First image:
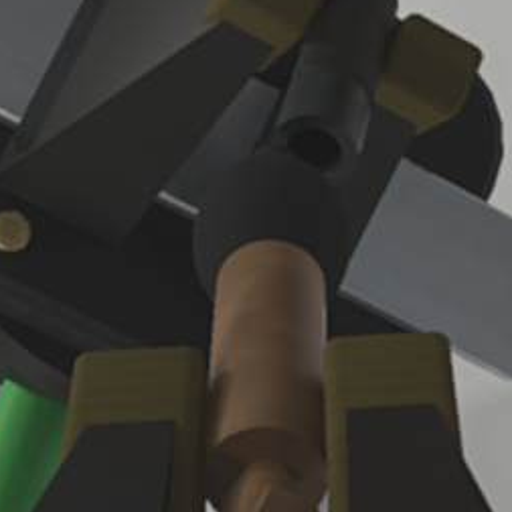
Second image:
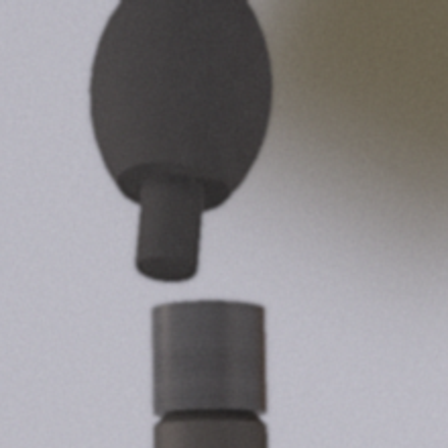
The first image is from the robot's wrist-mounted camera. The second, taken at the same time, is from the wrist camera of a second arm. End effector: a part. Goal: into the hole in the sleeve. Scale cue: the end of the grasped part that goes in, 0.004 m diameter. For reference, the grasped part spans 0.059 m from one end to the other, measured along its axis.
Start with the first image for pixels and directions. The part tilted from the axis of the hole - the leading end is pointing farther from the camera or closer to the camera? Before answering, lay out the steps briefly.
Leading end at [274, 165]
30 mm back along its center line: [268, 370]
If it were straight, that would be at [187, 431]
The difference has a component of 71.2 px closer to the camera
At about 10.57 px/mm, that's 71.2 / 10.57 = 6.7 mm
Its rear end leans asin(6.7 / 30) = 13° that way, so its leading end points farther from the camera
=> farther
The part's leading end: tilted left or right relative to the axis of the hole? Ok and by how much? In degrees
7 degrees left
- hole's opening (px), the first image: [314, 151]
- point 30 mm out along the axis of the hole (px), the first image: [235, 412]
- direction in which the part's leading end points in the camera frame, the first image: [-0.07, -0.50, 0.86]
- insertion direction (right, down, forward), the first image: [0.12, -0.64, 0.75]
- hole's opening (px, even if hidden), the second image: [208, 309]
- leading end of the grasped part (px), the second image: [166, 270]
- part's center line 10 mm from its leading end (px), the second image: [178, 125]
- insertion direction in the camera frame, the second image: [0.02, 1.00, -0.05]
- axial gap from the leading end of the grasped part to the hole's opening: 2.2 mm
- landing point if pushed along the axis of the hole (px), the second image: [166, 306]
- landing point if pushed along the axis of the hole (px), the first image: [280, 148]
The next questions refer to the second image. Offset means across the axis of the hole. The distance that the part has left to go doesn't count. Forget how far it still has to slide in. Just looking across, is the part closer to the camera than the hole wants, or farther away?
closer
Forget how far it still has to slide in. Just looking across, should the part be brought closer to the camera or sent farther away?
farther away
